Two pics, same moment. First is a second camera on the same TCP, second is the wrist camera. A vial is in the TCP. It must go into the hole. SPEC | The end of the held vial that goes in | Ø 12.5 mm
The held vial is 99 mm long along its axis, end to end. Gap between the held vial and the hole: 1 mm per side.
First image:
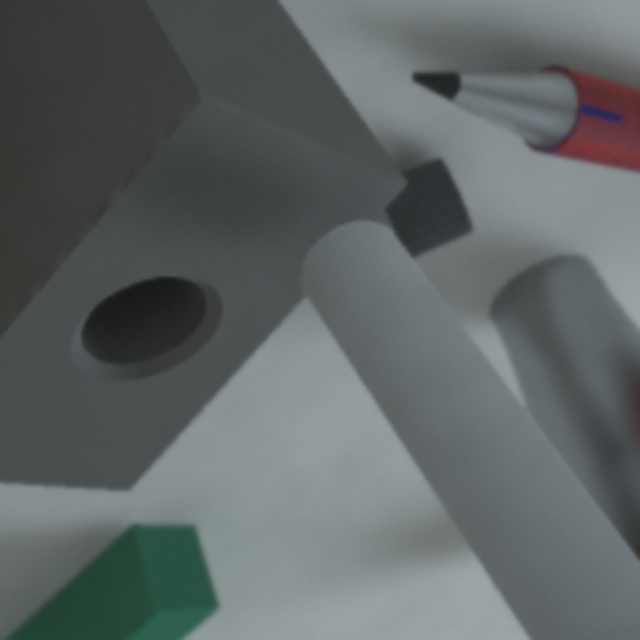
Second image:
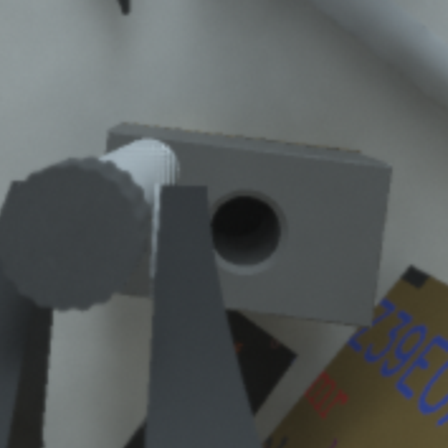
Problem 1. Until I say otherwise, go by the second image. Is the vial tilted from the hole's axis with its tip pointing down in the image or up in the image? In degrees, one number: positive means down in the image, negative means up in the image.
0.2
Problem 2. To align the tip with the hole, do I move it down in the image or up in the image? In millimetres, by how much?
Down, 13 mm
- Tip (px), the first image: [345, 257]
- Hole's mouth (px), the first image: [149, 329]
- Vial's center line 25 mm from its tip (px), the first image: [449, 406]
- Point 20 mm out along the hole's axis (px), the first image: [209, 460]
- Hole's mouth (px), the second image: [245, 232]
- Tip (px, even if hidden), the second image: [148, 169]
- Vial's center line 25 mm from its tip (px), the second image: [136, 180]
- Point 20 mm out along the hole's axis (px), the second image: [251, 246]
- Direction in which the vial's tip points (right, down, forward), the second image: [0.11, -0.02, 0.99]
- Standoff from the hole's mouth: 6 mm
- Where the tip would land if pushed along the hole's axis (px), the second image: [149, 167]
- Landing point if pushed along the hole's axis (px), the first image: [325, 225]
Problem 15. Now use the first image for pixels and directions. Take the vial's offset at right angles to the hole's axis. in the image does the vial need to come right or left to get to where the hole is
left
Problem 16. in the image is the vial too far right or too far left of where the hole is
too far right
